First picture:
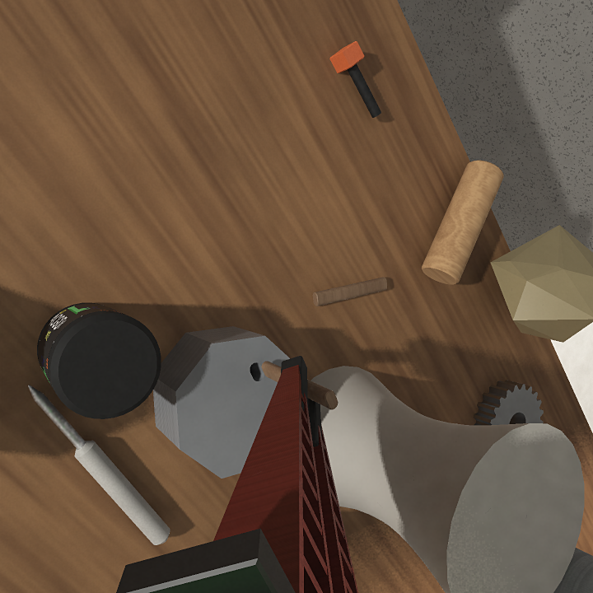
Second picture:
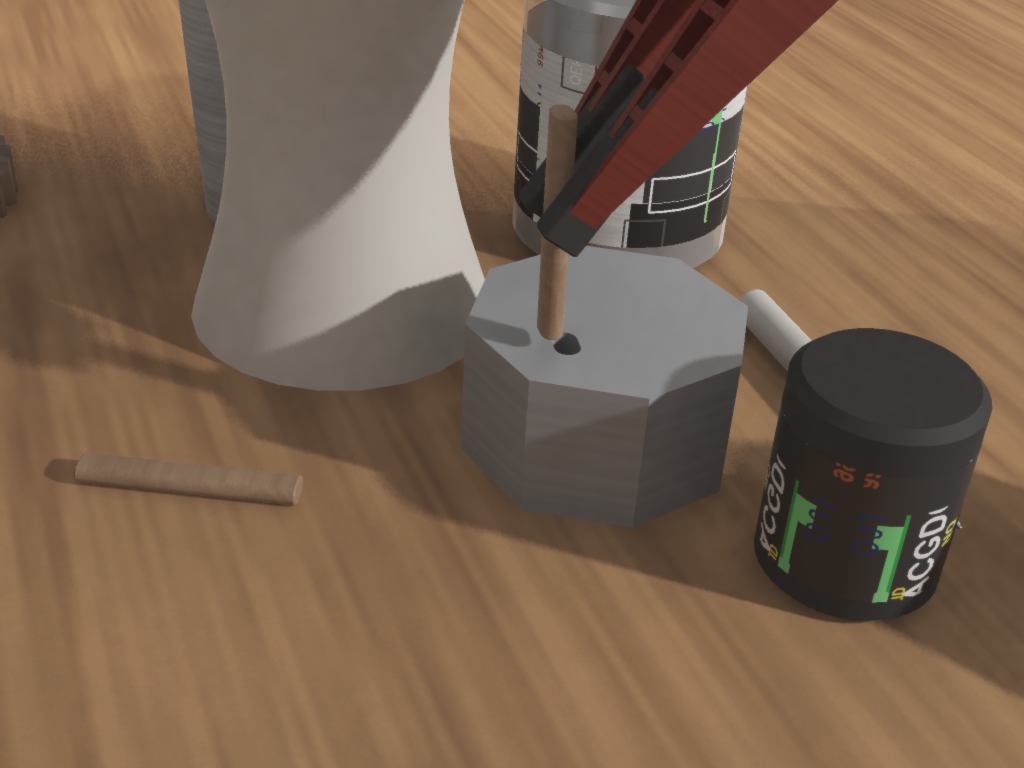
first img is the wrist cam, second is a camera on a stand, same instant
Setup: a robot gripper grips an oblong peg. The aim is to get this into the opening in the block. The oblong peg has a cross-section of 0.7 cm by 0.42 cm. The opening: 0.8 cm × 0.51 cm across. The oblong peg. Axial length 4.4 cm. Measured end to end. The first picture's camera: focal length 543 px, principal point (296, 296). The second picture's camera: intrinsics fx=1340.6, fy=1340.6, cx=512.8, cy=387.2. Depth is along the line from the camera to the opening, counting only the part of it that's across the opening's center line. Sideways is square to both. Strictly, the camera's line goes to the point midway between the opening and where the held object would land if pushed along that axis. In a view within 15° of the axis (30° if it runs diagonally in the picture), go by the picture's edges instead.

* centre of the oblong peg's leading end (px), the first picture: (267, 368)
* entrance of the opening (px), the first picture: (257, 372)
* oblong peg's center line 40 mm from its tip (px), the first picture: (325, 397)
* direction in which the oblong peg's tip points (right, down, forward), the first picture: [-0.53, -0.12, 0.84]
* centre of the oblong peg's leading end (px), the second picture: (549, 331)
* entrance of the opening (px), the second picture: (565, 343)
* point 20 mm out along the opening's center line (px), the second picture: (573, 251)
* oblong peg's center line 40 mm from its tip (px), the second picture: (562, 130)
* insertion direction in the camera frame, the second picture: [-0.05, 0.82, 0.57]
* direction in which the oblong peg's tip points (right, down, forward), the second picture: [-0.04, 0.85, 0.53]
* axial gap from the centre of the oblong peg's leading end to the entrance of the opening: 2.9 mm
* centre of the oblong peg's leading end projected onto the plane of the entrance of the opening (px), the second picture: (548, 344)
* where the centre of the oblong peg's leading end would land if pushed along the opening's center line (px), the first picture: (263, 367)
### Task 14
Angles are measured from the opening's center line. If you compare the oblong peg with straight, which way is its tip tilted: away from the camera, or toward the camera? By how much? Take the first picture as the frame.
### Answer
Toward the camera, 2 degrees
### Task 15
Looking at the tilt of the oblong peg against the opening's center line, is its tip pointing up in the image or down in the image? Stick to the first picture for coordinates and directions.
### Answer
up
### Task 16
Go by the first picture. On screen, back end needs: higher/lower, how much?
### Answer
Higher, 2°
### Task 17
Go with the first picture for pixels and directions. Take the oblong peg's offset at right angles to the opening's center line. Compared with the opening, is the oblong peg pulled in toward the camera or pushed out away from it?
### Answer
Pushed out
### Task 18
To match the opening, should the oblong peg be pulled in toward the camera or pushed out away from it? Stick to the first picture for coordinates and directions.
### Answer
Pulled in
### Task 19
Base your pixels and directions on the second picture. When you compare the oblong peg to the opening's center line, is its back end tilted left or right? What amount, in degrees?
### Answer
left, 1°
